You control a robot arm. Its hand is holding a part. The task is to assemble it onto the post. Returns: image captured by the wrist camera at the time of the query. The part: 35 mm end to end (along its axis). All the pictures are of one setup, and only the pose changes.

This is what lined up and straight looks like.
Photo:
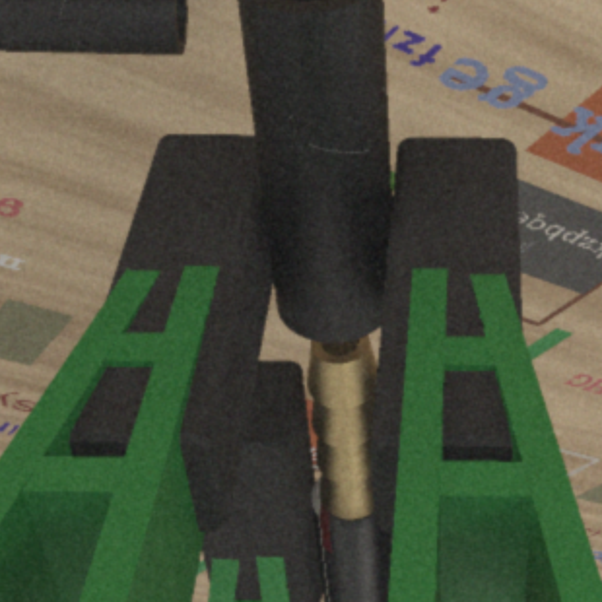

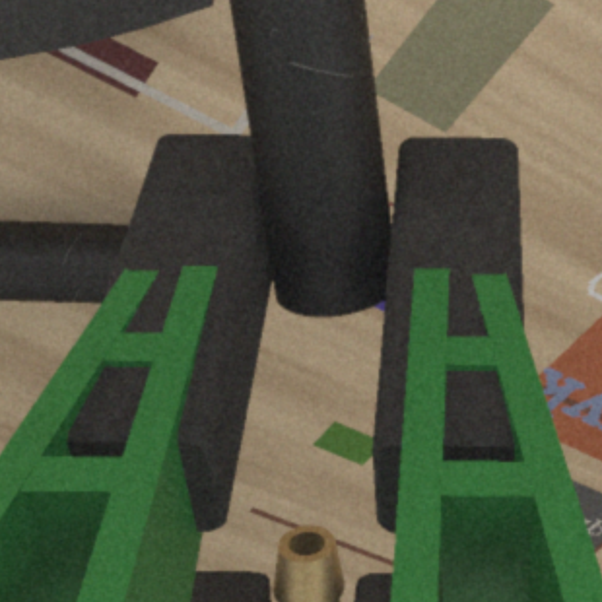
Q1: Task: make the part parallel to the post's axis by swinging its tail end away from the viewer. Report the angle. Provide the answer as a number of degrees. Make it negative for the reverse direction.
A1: -4
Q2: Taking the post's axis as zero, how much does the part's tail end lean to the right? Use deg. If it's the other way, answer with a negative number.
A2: -5
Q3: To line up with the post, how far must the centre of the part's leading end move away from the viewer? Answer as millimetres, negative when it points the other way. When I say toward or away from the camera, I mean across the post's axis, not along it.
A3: 0.8
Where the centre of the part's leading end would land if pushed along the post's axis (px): (346, 545)
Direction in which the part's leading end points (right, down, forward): [0.09, 0.94, 0.34]

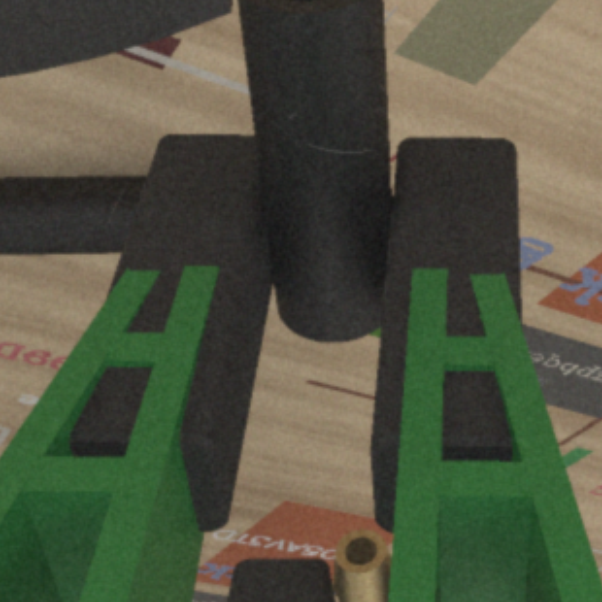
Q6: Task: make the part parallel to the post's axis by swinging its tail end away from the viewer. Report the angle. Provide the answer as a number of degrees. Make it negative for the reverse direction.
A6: 2
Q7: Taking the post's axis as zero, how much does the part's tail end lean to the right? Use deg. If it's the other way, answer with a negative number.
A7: 2
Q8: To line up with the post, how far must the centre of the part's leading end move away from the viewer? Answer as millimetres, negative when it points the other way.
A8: -2.7
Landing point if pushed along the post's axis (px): (368, 529)
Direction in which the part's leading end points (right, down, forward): [-0.01, 0.77, 0.64]

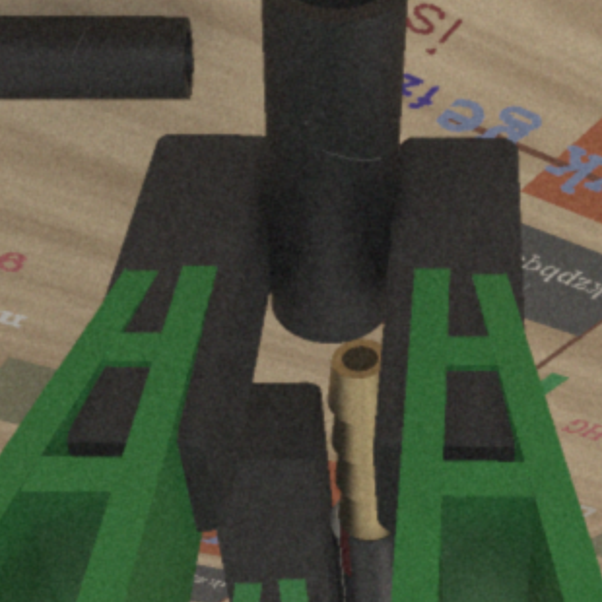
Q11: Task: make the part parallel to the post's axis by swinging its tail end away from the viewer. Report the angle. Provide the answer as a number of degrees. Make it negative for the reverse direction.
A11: 5
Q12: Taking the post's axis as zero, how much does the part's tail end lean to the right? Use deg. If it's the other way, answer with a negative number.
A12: 4
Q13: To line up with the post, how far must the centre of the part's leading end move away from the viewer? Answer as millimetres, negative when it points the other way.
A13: 1.4
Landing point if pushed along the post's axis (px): (337, 370)
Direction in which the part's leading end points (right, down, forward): [-0.08, 0.76, 0.65]

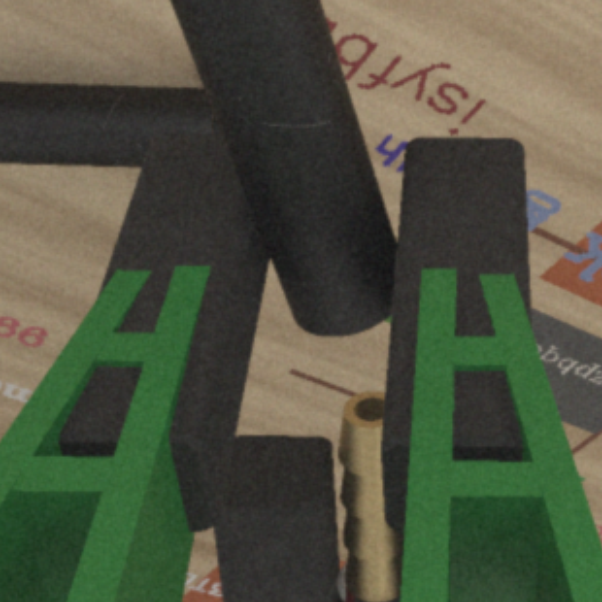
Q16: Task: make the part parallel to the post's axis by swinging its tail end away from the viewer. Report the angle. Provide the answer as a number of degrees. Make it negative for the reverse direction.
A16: 3
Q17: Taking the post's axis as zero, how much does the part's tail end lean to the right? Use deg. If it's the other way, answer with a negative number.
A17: -13
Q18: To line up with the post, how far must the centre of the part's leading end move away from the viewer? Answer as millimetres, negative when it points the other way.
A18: 1.4
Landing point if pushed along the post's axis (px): (356, 419)
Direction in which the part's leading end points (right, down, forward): [0.21, 0.81, 0.55]

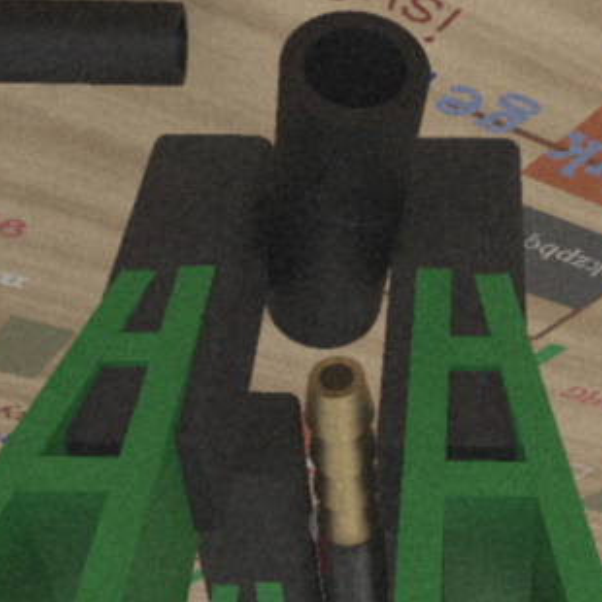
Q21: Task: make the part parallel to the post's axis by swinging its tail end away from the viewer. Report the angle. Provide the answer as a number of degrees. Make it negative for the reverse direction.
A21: 17
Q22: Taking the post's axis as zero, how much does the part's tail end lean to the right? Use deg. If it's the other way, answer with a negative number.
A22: 6
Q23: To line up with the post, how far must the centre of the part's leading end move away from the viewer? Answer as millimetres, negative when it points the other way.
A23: -2.2
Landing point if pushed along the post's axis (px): (329, 361)
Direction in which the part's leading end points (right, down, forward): [-0.17, 0.56, 0.81]

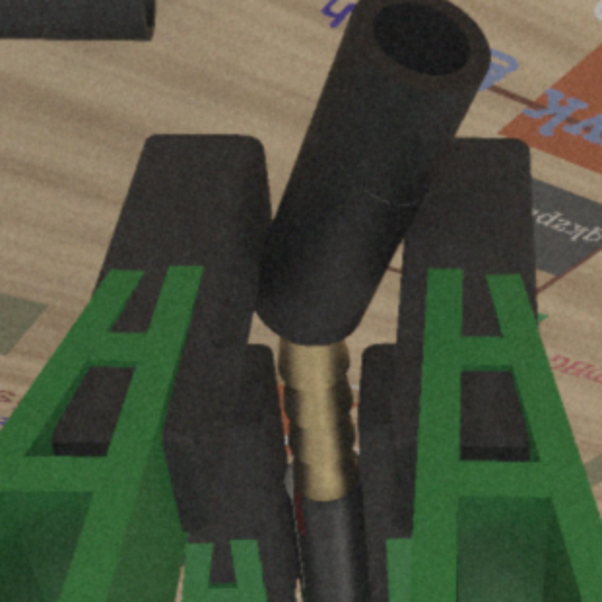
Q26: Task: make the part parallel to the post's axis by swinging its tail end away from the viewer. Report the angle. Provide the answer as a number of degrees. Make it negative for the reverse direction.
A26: 12
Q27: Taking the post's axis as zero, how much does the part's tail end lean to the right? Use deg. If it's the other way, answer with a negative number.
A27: 18
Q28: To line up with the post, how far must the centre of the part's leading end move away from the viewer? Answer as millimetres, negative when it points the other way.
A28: 0.0
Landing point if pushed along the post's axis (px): (310, 324)
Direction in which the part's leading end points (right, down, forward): [-0.34, 0.62, 0.70]

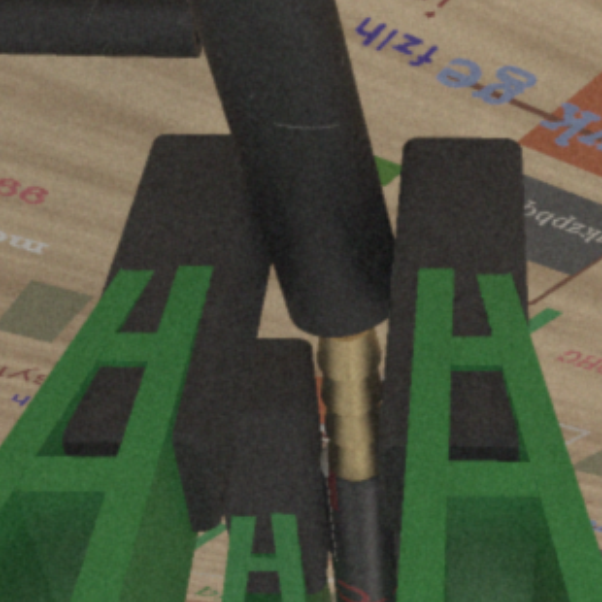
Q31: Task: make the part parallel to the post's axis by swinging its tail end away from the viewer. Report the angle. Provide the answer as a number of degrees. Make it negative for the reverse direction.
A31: -8
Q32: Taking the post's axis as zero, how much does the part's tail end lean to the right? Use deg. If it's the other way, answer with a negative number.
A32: -9
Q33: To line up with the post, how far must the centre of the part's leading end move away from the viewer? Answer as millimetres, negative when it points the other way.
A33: 12.2
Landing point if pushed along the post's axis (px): (356, 408)
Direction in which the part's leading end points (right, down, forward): [0.16, 0.82, 0.55]
